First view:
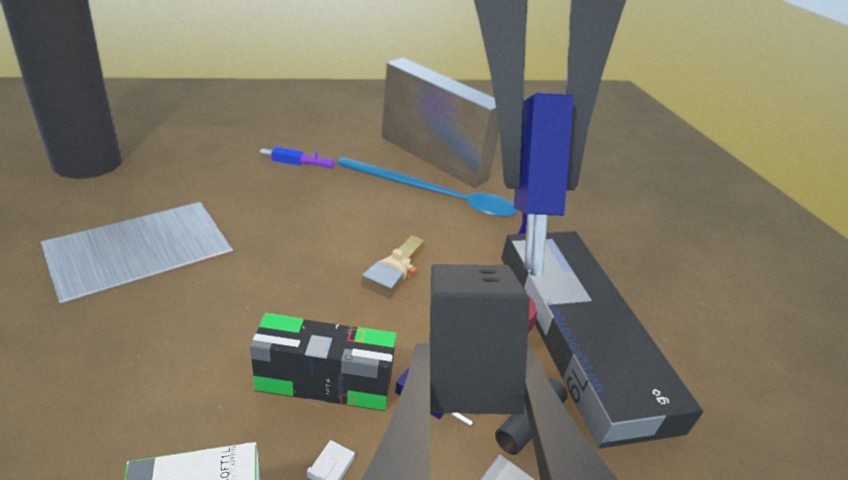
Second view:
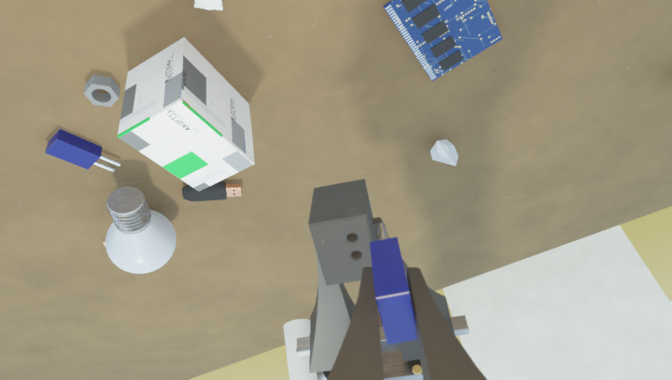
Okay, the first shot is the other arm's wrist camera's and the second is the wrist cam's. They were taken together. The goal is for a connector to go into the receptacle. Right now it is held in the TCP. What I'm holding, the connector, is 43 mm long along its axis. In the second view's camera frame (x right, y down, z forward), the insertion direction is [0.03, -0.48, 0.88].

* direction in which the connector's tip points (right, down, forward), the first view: [-0.04, 0.99, 0.13]
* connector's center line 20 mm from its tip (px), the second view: (389, 269)
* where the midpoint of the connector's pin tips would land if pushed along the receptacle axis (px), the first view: (533, 273)
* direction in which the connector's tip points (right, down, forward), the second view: [0.01, -0.43, 0.90]
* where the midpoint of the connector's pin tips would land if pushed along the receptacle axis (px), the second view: (383, 235)
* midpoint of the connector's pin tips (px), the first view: (533, 271)
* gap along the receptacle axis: 0.000 m
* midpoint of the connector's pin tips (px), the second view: (384, 236)
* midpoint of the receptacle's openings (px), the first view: (489, 275)
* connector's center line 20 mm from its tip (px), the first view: (538, 192)
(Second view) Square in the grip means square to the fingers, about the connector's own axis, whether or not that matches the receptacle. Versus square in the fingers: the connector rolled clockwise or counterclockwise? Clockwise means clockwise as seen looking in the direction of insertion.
counterclockwise
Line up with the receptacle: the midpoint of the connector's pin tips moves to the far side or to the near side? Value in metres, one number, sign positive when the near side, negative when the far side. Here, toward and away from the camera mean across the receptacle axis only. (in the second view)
-0.004
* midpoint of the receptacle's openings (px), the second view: (354, 247)
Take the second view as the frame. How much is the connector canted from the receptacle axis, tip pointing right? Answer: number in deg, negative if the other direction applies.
-1
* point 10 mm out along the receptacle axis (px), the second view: (354, 264)
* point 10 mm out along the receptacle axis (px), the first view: (491, 235)
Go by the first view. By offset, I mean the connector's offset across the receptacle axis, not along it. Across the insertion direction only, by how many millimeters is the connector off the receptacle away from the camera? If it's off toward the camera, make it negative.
+5 mm
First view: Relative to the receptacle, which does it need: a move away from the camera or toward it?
toward
